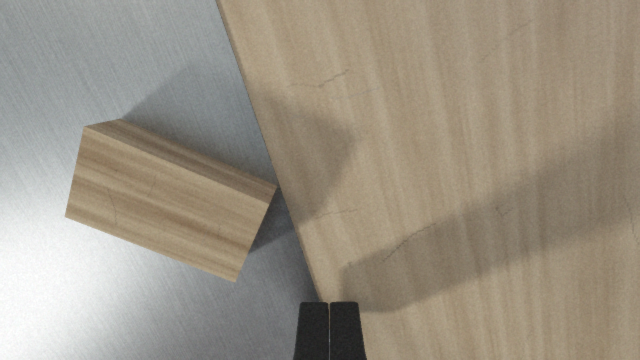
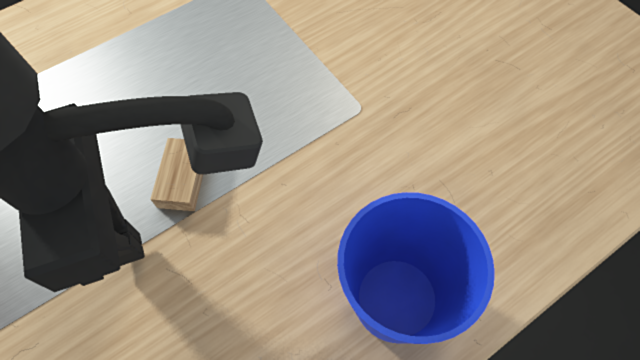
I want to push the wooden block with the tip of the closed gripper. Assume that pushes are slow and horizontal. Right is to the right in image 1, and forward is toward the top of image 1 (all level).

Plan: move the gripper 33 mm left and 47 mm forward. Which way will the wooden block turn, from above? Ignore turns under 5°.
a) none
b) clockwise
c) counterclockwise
c
